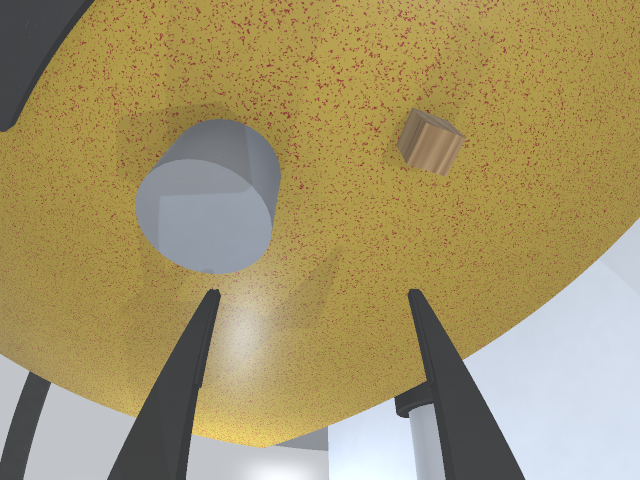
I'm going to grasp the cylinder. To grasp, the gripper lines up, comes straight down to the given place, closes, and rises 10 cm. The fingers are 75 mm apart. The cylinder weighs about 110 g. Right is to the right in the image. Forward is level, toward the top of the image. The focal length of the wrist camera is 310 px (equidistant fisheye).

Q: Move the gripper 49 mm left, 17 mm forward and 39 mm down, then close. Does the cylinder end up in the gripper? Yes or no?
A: Yes

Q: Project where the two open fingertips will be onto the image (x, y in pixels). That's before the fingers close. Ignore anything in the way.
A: (140, 205) and (288, 201)

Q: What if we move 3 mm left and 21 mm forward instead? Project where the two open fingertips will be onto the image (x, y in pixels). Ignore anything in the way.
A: (200, 255) and (413, 254)

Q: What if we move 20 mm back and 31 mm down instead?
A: (241, 269) and (388, 269)

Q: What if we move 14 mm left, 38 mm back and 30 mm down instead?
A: (222, 293) and (357, 294)

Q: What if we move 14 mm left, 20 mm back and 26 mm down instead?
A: (212, 276) and (361, 277)

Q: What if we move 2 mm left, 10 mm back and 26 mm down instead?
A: (231, 263) and (387, 263)

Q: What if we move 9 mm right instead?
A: (241, 292) and (429, 290)

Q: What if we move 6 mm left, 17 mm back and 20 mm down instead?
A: (224, 281) and (379, 282)

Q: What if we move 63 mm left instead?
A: (97, 286) and (249, 294)
